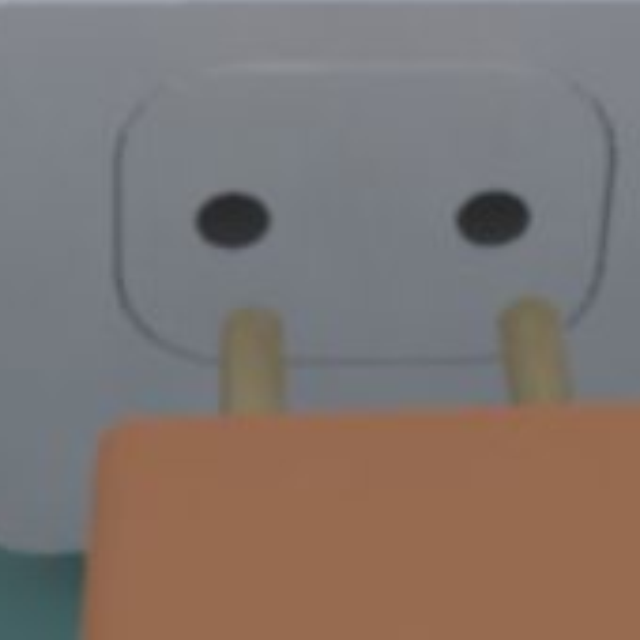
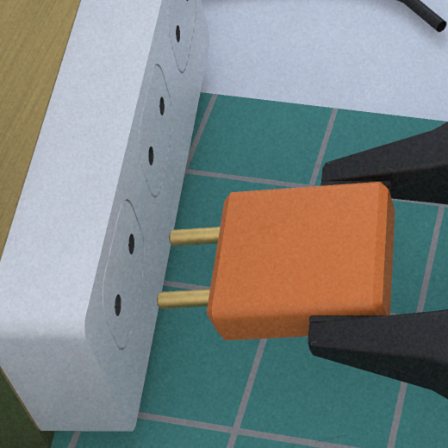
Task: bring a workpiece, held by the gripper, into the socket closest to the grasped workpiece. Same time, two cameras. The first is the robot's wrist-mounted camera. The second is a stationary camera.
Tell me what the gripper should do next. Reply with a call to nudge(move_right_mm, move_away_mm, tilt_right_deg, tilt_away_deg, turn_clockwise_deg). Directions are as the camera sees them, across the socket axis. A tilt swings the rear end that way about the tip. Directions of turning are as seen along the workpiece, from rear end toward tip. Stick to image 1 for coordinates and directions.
nudge(-1.3, 0.4, 0, 7, 2)

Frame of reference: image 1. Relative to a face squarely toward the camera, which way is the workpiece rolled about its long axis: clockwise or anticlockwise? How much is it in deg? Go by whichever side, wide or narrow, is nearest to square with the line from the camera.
4.5 deg clockwise

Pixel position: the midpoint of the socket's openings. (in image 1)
(363, 219)

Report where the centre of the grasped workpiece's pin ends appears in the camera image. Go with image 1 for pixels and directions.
(390, 322)

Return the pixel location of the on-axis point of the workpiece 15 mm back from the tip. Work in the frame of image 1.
(405, 479)

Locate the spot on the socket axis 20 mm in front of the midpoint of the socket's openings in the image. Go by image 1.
(381, 438)

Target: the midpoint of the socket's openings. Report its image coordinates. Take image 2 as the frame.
(124, 273)

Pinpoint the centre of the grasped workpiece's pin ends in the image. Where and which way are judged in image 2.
(165, 268)

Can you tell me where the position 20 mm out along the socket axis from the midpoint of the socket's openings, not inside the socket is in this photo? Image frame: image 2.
(201, 273)

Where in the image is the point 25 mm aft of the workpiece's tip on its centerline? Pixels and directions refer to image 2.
(258, 262)

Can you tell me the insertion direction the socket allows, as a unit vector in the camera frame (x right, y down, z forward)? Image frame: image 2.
[-1.00, 0.01, 0.04]

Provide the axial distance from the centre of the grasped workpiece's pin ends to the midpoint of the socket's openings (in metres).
0.0105

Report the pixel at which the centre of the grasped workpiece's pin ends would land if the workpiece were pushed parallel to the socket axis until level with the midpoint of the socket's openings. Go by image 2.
(125, 268)

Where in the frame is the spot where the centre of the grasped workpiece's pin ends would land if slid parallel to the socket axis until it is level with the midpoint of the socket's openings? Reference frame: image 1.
(380, 213)

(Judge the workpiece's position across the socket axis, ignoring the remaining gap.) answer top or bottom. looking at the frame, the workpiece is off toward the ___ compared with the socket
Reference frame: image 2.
top

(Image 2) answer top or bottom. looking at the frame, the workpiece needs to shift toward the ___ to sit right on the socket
bottom

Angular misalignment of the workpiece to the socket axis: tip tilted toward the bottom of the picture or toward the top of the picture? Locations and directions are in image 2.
Down

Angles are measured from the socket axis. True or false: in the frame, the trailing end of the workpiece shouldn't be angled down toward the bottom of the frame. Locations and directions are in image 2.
False
